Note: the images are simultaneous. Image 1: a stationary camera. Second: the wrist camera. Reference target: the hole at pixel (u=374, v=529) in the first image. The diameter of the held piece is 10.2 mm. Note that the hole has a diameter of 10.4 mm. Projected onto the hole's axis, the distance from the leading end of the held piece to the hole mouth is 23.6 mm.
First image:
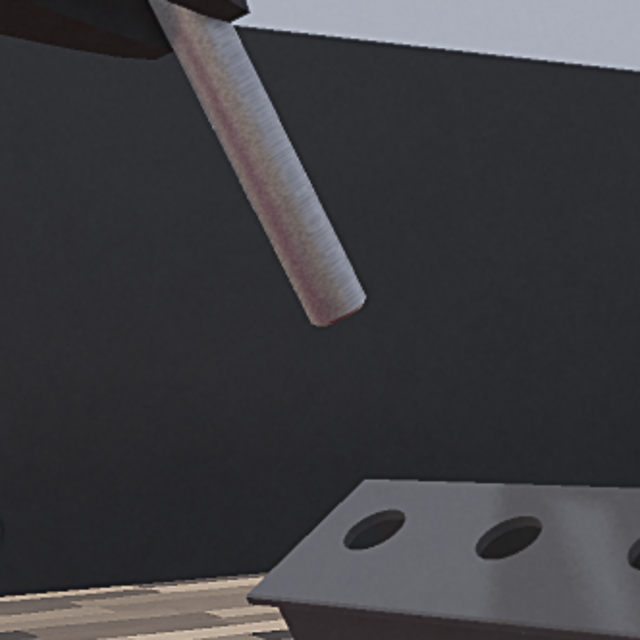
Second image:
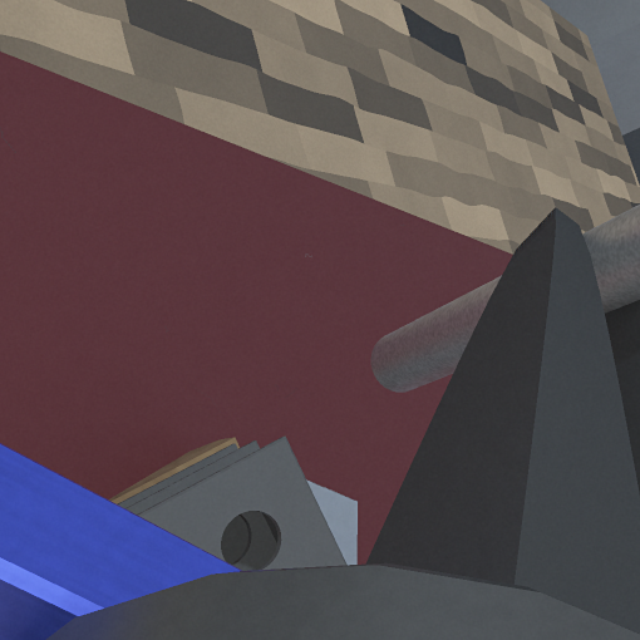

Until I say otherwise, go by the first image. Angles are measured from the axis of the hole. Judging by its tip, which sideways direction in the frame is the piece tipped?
Right

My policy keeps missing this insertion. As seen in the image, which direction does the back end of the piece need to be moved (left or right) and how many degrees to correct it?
Right, 2 degrees

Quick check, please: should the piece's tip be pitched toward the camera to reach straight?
No

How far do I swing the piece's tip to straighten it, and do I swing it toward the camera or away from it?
5°, away from the camera

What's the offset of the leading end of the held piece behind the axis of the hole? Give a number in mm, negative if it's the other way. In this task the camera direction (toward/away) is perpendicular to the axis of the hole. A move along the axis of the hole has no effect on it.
31.4

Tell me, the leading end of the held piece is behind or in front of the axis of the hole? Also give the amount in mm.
Behind, 31.4 mm
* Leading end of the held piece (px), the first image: [340, 313]
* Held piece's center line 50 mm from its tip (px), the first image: [206, 44]
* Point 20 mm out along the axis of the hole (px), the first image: [323, 421]
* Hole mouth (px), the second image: [251, 541]
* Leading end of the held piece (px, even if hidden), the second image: [397, 363]
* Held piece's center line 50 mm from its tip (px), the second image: [564, 287]
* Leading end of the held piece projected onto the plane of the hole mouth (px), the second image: [340, 377]
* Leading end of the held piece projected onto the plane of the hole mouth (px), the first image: [393, 429]

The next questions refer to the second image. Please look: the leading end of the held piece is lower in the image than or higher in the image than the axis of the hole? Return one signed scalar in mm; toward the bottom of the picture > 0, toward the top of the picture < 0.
-27.6
